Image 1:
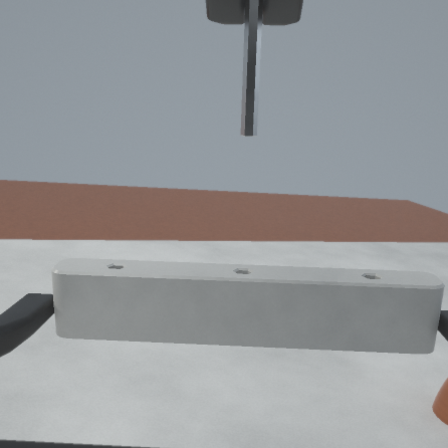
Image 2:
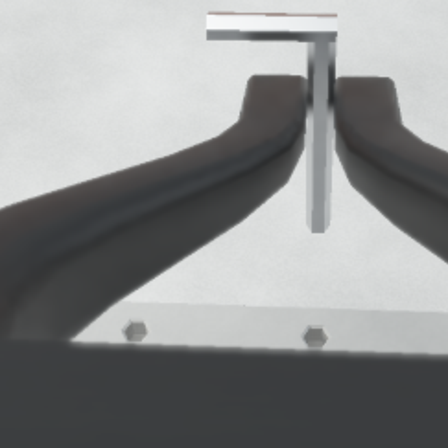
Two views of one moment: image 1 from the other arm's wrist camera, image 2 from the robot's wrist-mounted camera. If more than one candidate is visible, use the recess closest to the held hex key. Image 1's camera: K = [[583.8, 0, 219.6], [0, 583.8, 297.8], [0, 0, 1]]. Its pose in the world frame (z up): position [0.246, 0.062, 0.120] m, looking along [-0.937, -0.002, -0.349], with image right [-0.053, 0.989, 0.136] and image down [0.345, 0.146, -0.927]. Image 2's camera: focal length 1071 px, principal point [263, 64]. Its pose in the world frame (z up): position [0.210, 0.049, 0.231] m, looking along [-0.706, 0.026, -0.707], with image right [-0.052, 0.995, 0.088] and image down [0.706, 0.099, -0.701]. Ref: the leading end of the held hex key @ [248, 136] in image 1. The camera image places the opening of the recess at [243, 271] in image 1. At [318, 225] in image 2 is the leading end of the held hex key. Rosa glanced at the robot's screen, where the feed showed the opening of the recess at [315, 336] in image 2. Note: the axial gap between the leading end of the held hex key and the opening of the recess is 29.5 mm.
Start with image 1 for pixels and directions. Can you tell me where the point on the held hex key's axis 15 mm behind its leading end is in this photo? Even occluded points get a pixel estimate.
[251, 58]

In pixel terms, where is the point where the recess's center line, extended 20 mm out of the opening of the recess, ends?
[246, 181]

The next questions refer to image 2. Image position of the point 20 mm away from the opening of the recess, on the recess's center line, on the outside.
[317, 264]

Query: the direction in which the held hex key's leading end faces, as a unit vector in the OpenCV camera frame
[0.02, 0.71, 0.70]

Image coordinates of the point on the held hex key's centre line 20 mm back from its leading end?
[319, 130]

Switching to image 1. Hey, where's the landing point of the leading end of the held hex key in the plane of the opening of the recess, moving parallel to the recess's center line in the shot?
[243, 271]

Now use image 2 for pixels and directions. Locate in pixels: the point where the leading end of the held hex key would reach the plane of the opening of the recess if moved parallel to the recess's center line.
[315, 336]

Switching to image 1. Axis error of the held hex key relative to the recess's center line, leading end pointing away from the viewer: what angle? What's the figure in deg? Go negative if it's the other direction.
0
